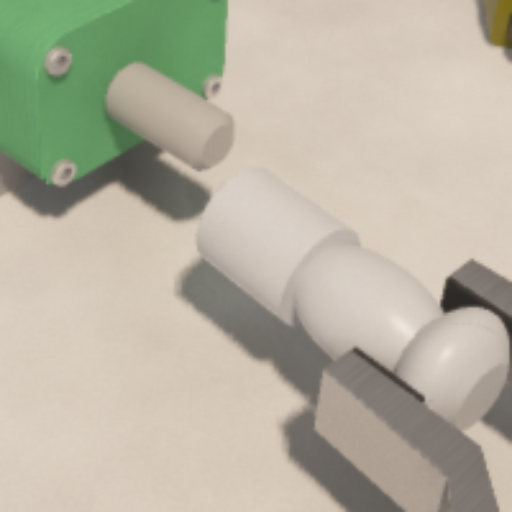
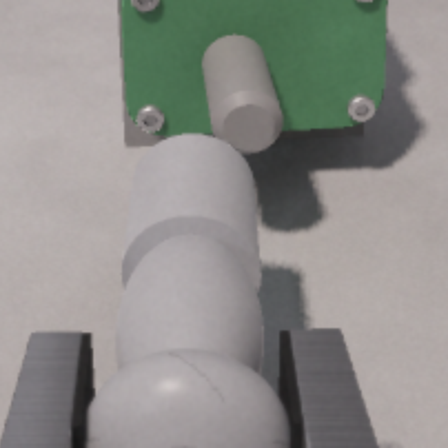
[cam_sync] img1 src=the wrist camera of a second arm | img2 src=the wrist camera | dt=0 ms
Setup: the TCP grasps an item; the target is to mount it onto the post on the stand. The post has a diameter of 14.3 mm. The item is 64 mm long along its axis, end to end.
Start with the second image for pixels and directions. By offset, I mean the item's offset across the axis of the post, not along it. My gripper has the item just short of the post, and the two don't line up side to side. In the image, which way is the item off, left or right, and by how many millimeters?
Left, 12.2 mm
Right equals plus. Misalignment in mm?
-12.2 mm
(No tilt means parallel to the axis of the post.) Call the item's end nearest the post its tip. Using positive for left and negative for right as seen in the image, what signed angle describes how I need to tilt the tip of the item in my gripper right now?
4°
